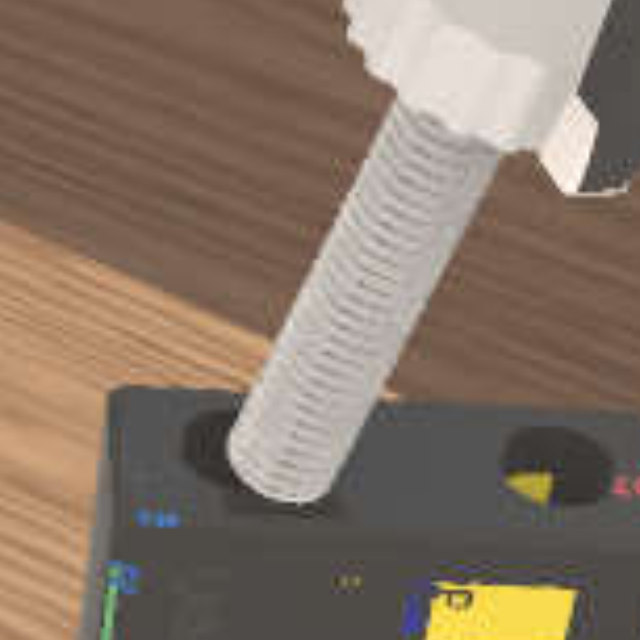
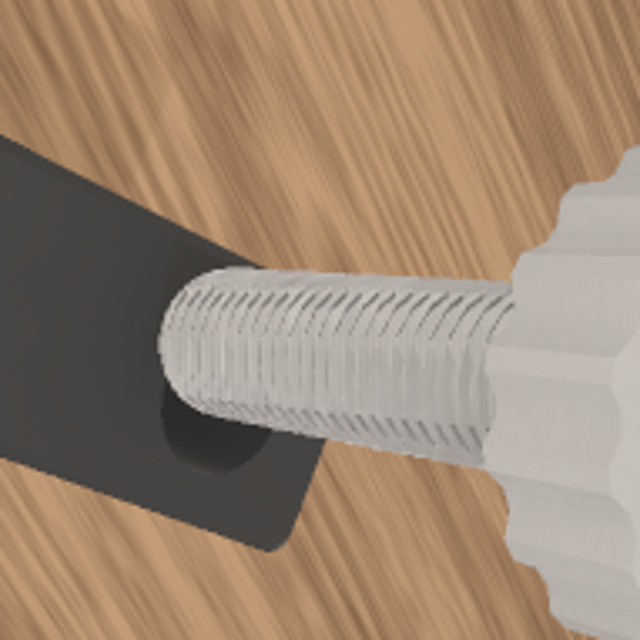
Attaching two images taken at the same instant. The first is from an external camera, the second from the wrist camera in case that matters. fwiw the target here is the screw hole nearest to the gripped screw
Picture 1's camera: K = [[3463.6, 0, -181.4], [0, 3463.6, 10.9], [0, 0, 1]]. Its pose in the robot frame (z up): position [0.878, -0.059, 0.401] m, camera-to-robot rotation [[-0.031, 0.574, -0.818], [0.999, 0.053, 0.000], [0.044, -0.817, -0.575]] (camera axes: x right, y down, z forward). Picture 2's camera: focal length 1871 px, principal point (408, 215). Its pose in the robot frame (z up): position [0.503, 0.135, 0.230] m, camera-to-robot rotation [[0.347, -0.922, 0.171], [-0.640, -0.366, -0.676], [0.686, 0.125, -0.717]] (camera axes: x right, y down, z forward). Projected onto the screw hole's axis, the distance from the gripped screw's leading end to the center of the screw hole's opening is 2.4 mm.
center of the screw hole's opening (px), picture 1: (238, 448)
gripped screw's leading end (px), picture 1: (278, 463)
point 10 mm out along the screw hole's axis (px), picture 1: (246, 395)
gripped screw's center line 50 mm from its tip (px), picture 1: (411, 202)
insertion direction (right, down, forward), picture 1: [-0.04, 0.82, 0.57]
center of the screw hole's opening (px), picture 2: (224, 398)
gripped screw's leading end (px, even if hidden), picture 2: (223, 341)
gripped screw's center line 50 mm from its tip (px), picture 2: (494, 375)
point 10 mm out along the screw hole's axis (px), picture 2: (283, 417)
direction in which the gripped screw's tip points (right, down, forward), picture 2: [-0.54, 0.00, 0.84]
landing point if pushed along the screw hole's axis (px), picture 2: (209, 337)
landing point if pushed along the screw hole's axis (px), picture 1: (276, 476)
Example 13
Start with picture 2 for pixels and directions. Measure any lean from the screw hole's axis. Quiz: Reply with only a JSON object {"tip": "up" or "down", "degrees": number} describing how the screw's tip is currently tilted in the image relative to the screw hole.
{"tip": "down", "degrees": 4}
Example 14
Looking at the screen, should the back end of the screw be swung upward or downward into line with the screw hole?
downward
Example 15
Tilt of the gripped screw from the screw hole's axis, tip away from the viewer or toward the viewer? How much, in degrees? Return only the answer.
away, 13°
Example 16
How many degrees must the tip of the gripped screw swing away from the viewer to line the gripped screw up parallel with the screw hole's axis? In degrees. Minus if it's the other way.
-13
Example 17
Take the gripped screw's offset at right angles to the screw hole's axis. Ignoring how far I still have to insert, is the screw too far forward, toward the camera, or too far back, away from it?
It's too far forward.
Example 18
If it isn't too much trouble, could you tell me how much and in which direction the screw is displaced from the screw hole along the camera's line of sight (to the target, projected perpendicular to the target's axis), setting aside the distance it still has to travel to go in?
4 mm toward the camera
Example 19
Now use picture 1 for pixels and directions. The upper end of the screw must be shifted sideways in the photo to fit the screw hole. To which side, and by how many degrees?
Left, 13°
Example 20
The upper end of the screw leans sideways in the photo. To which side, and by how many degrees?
Right, 13°
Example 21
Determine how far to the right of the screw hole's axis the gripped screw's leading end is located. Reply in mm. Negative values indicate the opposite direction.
6
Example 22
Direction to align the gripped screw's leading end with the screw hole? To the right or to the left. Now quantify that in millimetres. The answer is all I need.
left, 6 mm
